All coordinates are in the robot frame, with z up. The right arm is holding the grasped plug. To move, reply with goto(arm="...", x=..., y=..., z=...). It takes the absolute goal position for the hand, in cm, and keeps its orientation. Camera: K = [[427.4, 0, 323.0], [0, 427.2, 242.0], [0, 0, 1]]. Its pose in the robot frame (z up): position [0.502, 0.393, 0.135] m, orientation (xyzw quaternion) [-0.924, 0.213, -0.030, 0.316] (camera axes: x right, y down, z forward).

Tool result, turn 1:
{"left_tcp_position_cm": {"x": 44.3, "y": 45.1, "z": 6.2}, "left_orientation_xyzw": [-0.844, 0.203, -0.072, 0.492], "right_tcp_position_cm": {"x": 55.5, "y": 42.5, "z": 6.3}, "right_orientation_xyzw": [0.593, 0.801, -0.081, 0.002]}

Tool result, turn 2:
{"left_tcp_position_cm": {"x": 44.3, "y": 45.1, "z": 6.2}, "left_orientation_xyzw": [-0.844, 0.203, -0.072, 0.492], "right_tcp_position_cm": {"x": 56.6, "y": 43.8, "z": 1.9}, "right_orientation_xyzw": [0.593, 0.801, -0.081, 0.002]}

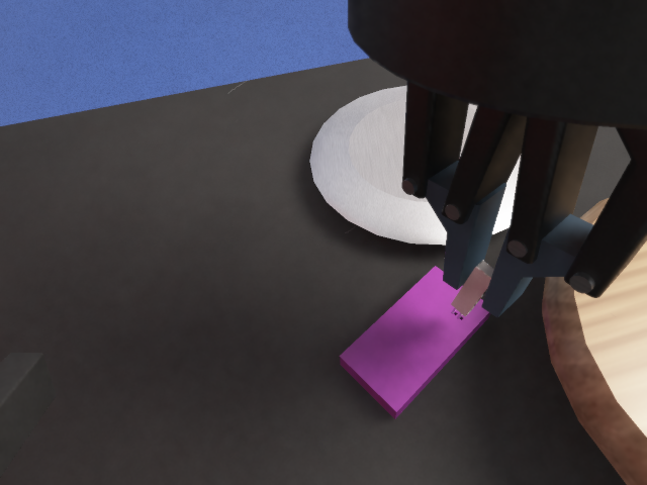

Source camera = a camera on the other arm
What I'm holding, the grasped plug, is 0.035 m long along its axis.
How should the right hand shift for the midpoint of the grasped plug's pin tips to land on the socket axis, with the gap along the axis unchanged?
goto(arm="right", x=56.9, y=43.9, z=1.9)

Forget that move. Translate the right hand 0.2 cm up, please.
goto(arm="right", x=56.6, y=43.8, z=2.1)
